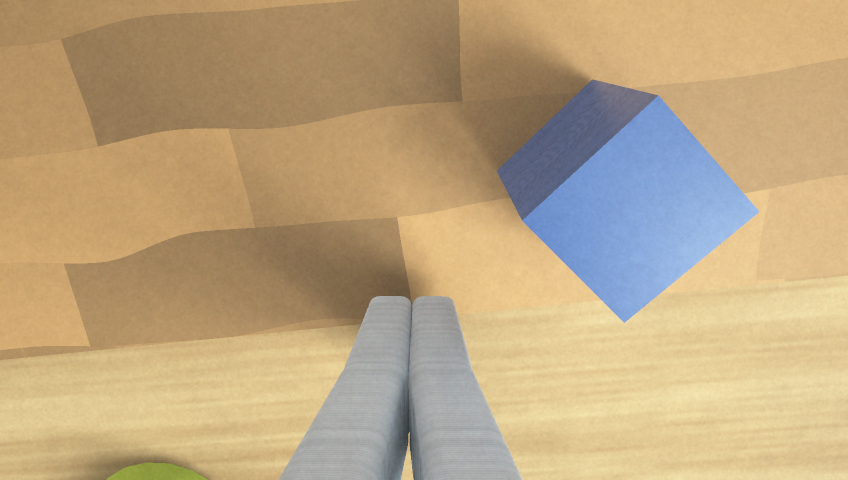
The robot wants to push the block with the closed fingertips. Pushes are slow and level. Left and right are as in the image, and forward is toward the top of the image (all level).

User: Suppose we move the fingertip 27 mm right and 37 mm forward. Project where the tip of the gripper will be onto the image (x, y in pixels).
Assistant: (552, 162)

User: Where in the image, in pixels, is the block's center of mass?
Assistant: (606, 188)

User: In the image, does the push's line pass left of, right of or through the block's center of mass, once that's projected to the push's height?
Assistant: Left of it

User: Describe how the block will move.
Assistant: It slides, and turns clockwise by about 40° (seen from above).
